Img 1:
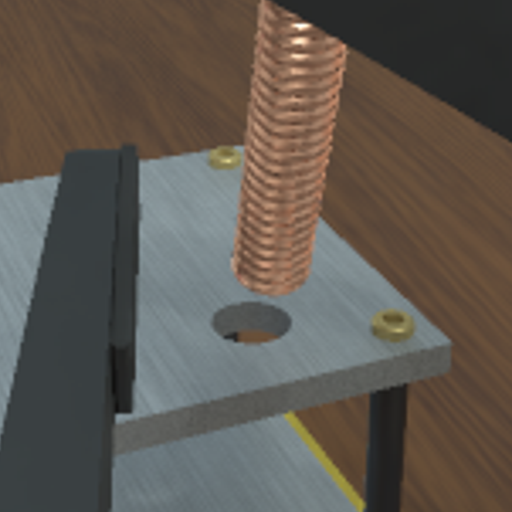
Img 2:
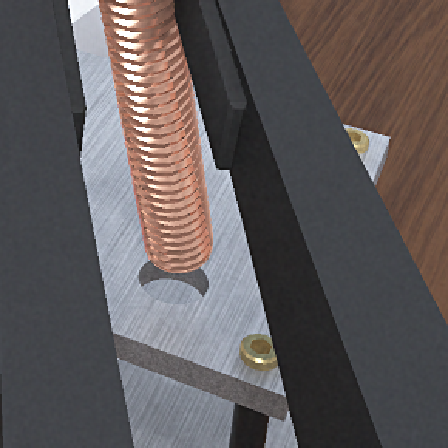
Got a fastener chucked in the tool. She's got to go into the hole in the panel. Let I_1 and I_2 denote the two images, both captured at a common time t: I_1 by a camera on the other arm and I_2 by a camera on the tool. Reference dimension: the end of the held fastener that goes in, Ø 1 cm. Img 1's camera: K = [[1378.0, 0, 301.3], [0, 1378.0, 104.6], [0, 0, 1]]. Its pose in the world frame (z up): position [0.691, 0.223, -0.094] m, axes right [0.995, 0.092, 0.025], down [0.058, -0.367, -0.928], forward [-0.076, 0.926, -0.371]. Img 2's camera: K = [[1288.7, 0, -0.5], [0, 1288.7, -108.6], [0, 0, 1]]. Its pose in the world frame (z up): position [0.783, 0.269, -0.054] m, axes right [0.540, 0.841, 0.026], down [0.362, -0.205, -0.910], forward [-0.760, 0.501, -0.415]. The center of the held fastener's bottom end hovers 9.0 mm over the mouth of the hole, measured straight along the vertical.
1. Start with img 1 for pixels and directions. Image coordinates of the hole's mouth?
(251, 322)

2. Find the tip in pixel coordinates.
(270, 268)

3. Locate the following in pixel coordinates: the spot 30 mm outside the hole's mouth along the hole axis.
(254, 104)

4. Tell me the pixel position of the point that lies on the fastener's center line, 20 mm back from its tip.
(286, 151)

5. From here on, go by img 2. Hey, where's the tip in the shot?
(179, 245)

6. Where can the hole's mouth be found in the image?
(173, 279)

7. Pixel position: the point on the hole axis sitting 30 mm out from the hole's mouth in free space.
(191, 110)

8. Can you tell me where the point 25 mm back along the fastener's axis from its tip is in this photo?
(161, 136)

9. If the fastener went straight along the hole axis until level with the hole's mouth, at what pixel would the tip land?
(174, 294)

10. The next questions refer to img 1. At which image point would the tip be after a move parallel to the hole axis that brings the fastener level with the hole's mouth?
(269, 331)

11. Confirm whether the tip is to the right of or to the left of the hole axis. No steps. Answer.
right

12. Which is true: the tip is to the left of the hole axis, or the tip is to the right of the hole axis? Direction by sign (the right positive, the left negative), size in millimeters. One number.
+2.3

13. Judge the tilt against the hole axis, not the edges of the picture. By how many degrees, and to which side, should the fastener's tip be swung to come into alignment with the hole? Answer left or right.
5 degrees, right

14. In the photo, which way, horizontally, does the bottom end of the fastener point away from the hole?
Left

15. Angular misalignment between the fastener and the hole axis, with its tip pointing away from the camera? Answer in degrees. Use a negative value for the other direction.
+19

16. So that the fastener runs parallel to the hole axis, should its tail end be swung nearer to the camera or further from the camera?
further

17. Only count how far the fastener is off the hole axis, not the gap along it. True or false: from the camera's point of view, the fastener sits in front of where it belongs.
True

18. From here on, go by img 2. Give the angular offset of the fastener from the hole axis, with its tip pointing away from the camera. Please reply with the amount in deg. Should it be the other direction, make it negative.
+18
